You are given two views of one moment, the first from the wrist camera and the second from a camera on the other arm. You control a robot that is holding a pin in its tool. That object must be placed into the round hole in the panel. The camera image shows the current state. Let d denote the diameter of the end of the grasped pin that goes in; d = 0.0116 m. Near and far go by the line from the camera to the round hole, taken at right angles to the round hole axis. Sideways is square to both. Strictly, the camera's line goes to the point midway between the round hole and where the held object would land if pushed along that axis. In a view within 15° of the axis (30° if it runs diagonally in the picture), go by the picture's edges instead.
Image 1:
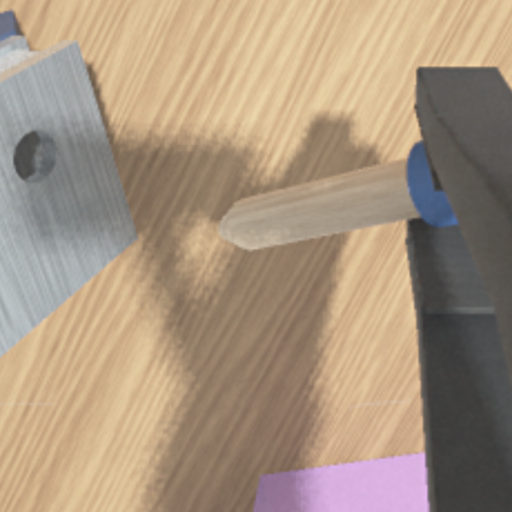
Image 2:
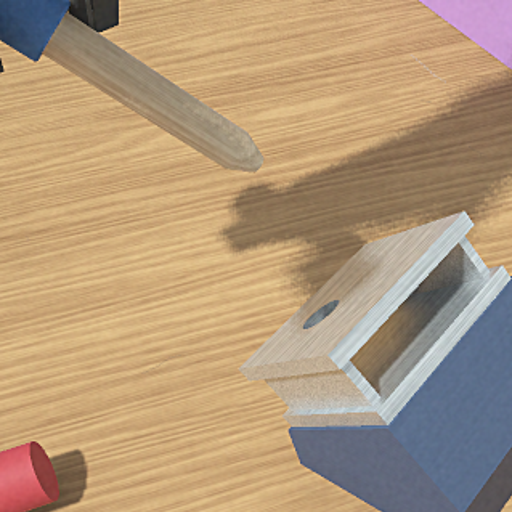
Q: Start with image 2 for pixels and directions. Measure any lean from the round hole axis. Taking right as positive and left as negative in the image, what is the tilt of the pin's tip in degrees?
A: 20°
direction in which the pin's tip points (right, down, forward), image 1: [-0.76, 0.23, 0.61]
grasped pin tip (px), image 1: (226, 229)
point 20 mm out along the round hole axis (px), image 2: (271, 255)
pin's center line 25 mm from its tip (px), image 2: (173, 109)
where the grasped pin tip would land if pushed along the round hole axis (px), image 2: (344, 271)
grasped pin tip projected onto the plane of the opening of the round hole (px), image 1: (107, 203)
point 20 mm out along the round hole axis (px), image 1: (99, 168)
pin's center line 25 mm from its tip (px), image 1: (308, 210)

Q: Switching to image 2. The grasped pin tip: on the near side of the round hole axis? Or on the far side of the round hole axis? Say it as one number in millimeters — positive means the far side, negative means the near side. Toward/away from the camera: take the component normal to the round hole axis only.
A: 23.8
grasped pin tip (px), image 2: (259, 165)
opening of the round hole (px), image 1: (35, 156)

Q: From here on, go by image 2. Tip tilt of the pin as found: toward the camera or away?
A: As found, the tip is tilted 9° away from the camera.

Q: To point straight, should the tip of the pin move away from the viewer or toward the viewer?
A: toward
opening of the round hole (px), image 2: (320, 314)
